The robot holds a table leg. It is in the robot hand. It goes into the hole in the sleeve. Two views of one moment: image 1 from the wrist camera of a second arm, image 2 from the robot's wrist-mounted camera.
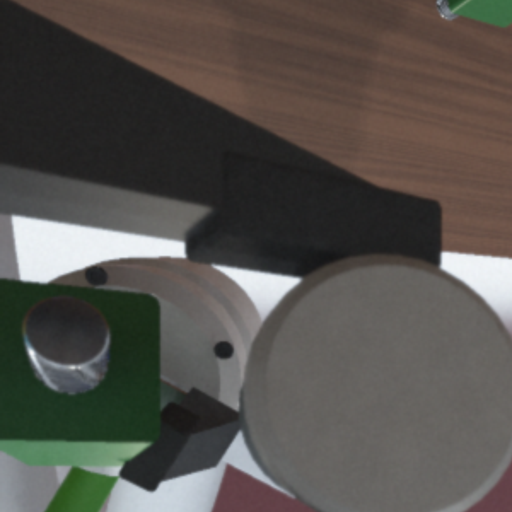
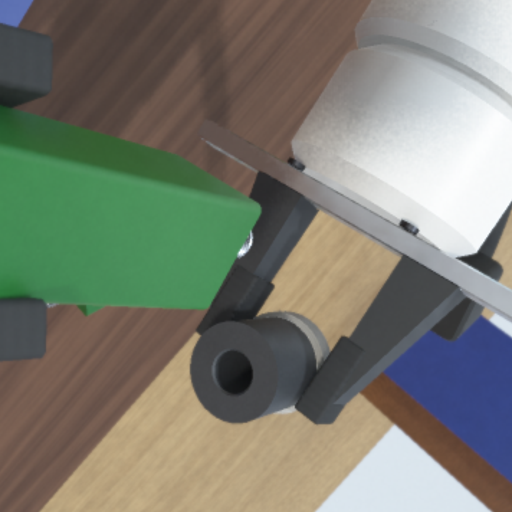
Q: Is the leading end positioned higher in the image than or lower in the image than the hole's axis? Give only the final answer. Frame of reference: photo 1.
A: higher
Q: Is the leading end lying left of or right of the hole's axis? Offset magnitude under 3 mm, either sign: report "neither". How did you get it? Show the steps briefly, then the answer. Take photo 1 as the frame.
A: Leading end at (67, 331), hole at (341, 413)
Gap along the axis ≈ 12.9 mm
Pushed straight in, it lands at (56, 314)
Its miss has a component of 283.8 px left
Scale that way ≈ 8.68 px/mm
Offset = 283.8 / 8.68 = 32.7 mm
Final answer: left
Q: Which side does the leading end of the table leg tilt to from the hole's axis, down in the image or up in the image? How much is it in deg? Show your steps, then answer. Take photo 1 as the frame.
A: Leading end at (67, 331)
50 mm back along its center line: (72, 390)
If it were straight, that would be at (93, 373)
The difference has a component of 18.4 px down in the image
At about 5.43 px/mm, that's 18.4 / 5.43 = 3.4 mm
Its back end leans asin(3.4 / 50) = 4° that way, so its leading end points up in the image
Final answer: 4° up
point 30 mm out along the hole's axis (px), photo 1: (307, 425)
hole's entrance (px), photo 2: (232, 372)
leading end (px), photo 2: (234, 238)
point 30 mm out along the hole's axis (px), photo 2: (163, 387)
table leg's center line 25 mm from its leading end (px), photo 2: (182, 229)
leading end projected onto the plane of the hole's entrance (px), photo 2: (260, 240)
